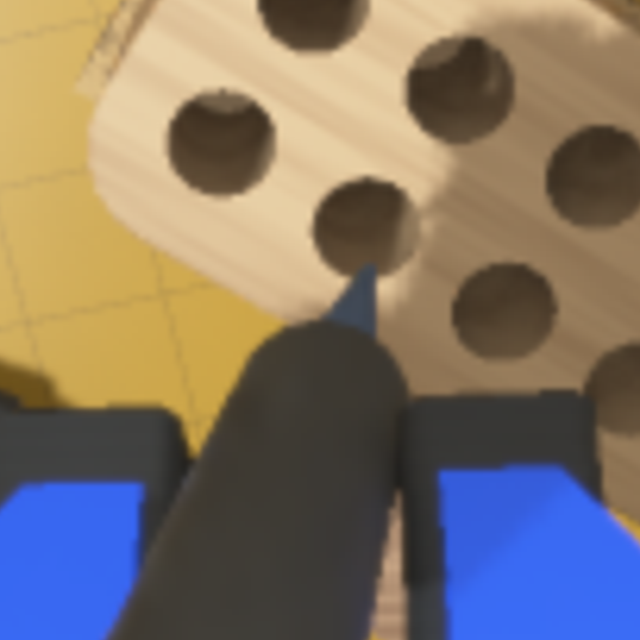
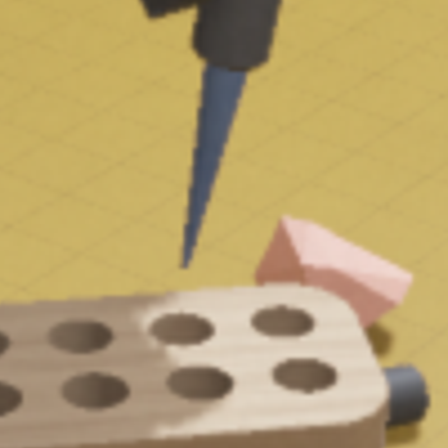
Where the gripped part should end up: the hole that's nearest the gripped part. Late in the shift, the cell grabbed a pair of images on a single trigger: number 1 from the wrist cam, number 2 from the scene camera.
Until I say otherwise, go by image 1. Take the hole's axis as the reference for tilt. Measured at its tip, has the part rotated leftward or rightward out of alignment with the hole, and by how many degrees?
Rightward, 8°
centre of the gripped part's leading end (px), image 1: (368, 270)
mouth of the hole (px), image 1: (366, 229)
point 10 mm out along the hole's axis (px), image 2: (183, 266)
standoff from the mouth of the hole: 9.7 mm
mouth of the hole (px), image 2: (182, 329)
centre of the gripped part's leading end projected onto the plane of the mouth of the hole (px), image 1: (360, 233)
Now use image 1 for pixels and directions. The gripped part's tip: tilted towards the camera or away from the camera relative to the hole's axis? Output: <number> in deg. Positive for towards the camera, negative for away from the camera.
-6
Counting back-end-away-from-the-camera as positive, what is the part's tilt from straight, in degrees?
-6 degrees
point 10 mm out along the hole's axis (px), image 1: (374, 267)
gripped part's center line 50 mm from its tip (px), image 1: (283, 519)
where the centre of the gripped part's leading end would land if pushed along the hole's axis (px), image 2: (183, 327)
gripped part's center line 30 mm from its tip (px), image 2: (226, 67)
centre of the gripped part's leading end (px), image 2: (184, 266)
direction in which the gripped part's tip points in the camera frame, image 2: [-0.20, 0.86, 0.47]
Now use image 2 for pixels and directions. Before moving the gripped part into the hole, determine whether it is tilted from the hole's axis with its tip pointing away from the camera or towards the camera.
towards
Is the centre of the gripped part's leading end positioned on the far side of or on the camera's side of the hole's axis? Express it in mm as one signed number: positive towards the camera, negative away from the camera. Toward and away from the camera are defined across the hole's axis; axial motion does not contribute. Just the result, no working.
-0.6
